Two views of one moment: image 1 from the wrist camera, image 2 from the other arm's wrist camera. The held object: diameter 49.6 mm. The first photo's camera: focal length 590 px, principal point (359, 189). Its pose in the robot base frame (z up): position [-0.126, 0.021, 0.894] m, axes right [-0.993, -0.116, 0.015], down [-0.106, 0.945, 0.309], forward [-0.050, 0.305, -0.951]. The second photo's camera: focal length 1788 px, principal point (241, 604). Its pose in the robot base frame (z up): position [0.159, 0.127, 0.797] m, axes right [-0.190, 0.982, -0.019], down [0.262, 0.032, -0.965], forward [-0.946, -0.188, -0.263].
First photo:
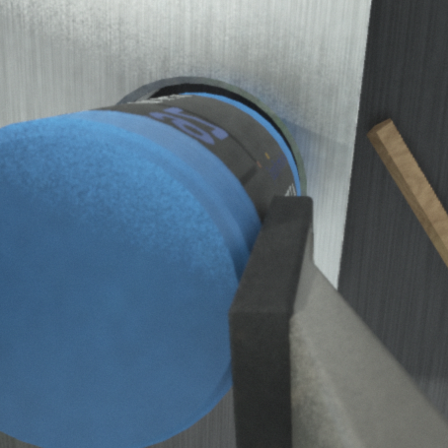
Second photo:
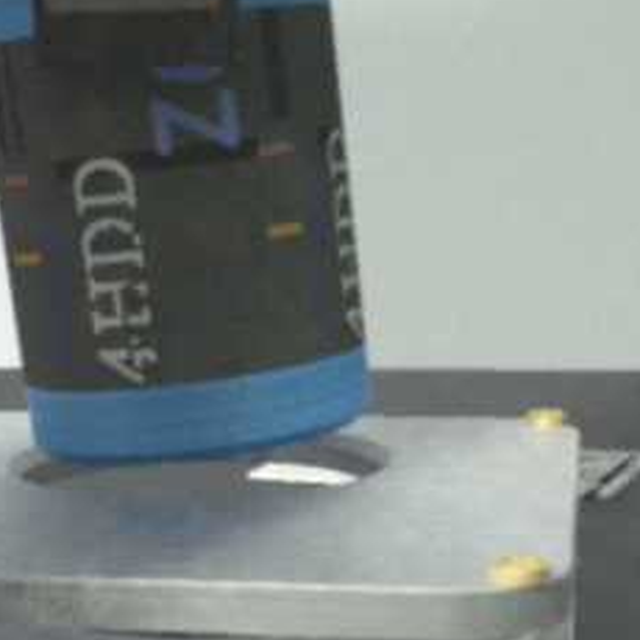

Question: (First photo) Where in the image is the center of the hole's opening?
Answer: (197, 186)
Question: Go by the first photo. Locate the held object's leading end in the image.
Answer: (203, 191)
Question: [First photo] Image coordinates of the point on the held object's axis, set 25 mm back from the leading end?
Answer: (173, 216)
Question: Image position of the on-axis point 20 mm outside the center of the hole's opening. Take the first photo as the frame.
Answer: (175, 212)
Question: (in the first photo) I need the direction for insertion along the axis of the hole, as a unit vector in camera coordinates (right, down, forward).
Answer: [-0.01, -0.31, 0.95]
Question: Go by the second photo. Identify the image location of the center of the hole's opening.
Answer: (200, 457)
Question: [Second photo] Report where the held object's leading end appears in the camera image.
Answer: (204, 431)
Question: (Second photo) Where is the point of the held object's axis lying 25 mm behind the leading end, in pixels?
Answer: (182, 259)
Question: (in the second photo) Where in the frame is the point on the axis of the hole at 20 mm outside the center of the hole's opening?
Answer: (197, 319)
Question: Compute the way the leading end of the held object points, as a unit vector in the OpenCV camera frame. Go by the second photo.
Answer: [0.12, 0.96, 0.26]
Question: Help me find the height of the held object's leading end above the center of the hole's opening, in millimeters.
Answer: 3.4
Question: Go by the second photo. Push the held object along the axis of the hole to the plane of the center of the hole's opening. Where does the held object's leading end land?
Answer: (204, 454)
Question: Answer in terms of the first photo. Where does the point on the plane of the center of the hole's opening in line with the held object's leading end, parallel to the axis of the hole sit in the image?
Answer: (206, 187)
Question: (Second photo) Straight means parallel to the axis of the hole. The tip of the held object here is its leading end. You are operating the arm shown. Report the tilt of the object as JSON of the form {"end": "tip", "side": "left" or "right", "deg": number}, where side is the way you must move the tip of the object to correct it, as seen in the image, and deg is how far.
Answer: {"end": "tip", "side": "left", "deg": 6}
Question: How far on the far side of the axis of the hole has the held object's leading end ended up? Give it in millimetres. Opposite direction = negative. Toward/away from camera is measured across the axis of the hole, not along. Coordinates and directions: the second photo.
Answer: +2.1
